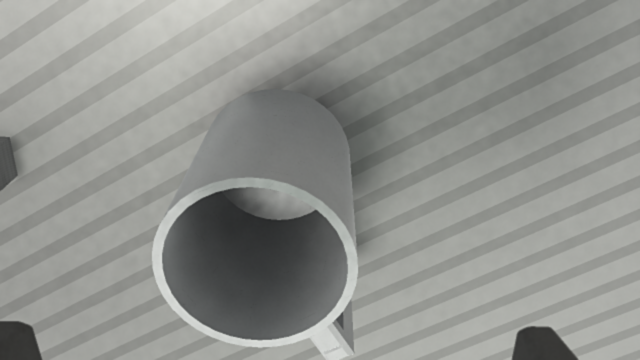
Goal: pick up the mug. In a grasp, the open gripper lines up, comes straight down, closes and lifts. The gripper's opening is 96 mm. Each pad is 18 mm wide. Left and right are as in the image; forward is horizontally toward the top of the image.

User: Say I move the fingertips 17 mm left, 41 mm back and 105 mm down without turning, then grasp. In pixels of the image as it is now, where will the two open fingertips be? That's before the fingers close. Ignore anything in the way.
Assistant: [139, 237] and [378, 239]

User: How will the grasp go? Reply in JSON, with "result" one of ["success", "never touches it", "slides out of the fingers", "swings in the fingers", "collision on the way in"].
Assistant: {"result": "success"}

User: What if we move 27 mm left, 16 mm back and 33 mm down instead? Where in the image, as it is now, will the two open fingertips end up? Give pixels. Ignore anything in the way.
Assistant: [10, 308] and [367, 311]
